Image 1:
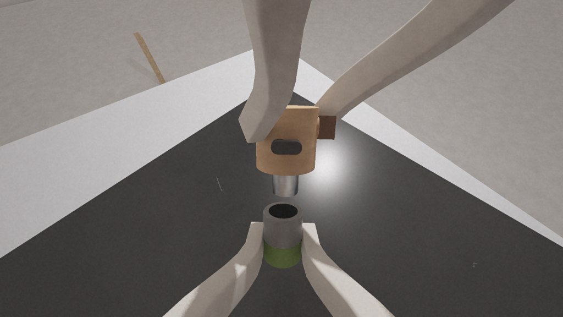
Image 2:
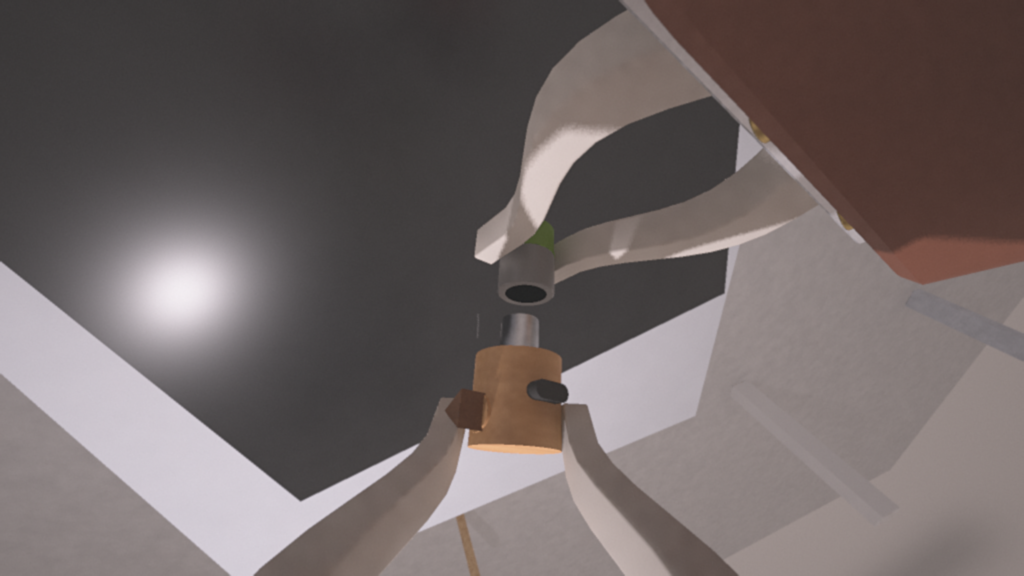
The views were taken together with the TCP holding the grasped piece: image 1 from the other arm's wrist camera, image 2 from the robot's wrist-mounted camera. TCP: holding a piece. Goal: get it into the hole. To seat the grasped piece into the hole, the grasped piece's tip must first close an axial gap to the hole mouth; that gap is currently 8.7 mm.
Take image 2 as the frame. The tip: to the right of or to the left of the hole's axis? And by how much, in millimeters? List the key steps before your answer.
Tip at [520, 320], hole at [525, 294]
Gap along the axis ≈ 8.7 mm
Pushed straight in, it lands at [521, 295]
Its miss has a component of 4.5 px to the left
Scale that way ≈ 3.13 px/mm
Offset = 4.5 / 3.13 = 1.4 mm
Answer: left, 1.4 mm
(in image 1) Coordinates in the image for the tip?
[285, 191]
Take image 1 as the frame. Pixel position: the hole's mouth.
[283, 210]
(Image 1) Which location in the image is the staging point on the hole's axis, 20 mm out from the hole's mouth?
[283, 169]
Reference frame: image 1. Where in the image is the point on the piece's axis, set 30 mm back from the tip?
[286, 124]
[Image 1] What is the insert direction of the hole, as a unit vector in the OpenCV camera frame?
[-0.01, 0.96, 0.28]
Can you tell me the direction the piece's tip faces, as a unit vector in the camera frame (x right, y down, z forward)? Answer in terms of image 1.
[-0.02, 0.96, 0.28]
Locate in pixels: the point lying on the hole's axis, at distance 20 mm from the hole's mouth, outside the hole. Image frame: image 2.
[523, 355]
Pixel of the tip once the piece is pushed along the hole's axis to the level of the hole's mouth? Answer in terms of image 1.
[284, 209]
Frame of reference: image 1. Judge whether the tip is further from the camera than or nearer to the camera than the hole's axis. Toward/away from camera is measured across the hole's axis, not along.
further
